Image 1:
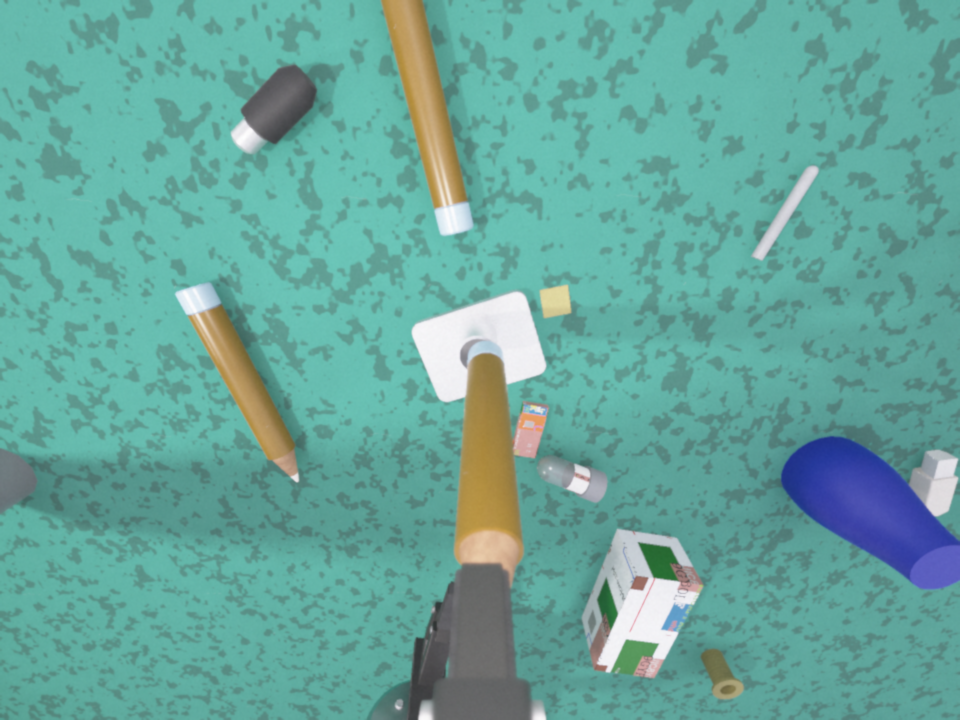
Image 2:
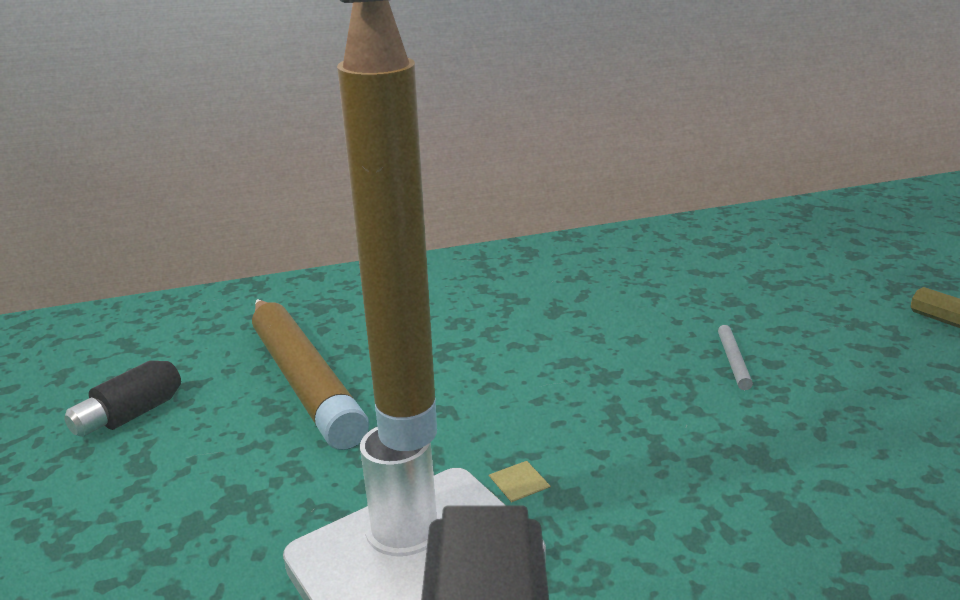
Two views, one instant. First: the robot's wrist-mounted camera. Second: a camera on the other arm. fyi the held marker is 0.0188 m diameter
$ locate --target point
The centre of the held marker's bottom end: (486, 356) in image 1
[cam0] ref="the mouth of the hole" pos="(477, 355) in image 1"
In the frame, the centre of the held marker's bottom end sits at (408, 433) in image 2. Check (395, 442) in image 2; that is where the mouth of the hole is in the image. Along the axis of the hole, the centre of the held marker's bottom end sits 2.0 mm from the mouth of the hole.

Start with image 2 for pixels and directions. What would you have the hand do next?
Swing the held marker's rear end 5° away from the camera, pivoting on its leading end. Shift the held marker 4.4 mm left and 1.1 mm toward the camera. Then guide it straight in.

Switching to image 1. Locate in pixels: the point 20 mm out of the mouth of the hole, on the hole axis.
(477, 371)

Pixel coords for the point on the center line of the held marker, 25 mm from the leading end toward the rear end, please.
(486, 380)

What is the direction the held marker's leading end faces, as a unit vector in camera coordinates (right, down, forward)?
[0.00, -0.45, 0.89]

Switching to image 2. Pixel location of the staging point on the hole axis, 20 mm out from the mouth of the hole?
(389, 389)

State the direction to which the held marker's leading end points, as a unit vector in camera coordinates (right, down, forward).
[0.02, 0.86, 0.51]

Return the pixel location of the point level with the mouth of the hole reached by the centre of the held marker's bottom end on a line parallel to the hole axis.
(408, 438)

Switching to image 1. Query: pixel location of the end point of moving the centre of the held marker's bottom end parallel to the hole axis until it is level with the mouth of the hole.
(485, 354)
